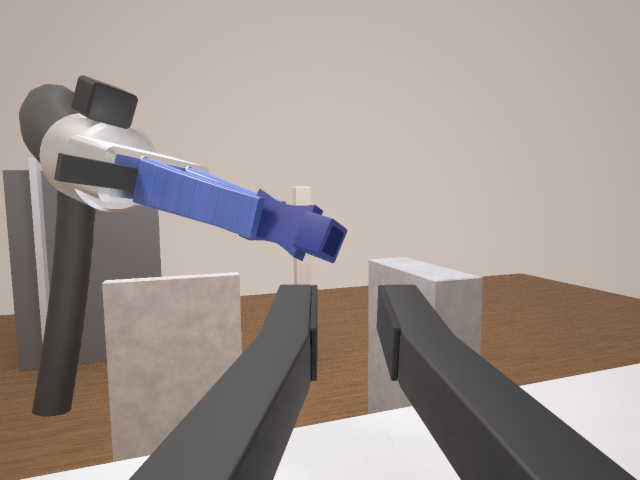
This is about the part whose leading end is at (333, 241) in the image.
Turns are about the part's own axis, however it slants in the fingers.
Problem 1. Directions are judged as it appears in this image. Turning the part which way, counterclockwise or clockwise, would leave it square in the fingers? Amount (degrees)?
15.0° counterclockwise

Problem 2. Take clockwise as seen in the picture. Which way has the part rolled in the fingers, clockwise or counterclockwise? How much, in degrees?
15.0° clockwise

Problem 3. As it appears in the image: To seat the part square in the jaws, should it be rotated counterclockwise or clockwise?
Counterclockwise

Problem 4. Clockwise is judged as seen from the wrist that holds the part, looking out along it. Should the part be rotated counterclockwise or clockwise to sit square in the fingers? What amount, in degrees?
15.0° clockwise
